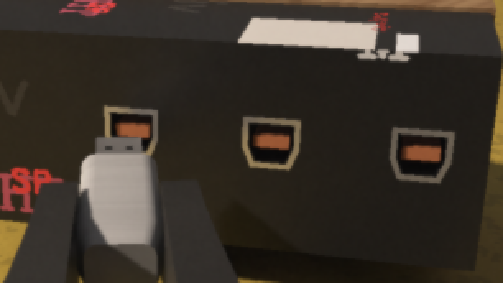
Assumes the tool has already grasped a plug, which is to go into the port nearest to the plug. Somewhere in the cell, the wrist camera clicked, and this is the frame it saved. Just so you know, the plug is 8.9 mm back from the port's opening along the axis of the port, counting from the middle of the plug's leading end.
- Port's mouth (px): (131, 132)
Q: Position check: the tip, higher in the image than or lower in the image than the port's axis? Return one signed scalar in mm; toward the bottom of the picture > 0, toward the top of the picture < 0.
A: 1.3
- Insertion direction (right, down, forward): [0.27, -0.37, 0.89]
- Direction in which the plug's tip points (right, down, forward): [0.00, -0.37, 0.93]
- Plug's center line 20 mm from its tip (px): (119, 199)
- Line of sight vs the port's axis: 25°
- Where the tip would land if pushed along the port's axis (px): (131, 139)
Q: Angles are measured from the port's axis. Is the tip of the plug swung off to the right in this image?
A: No.
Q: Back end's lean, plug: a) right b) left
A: a
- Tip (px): (119, 155)
